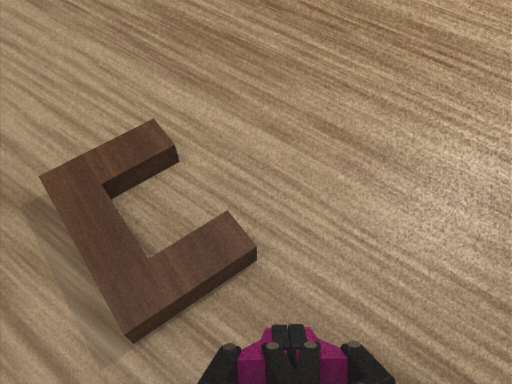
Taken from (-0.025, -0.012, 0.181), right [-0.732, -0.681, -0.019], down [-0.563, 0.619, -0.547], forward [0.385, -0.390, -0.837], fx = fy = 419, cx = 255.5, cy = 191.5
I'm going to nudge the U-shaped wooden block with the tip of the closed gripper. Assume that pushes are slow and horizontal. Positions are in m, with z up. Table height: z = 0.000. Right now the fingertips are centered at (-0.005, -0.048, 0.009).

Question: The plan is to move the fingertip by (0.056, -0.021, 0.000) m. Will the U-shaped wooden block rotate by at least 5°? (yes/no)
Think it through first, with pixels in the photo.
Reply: The push goes from (287, 345) to (226, 226).
In the photo, it goes mostly up.
The center of mass is at (134, 223).
The push's line passes right of the center of mass.
Pushing up, right of the center of mass, turns it counterclockwise.
Answer: yes

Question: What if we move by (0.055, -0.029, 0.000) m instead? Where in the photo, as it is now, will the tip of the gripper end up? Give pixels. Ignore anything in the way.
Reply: (239, 217)
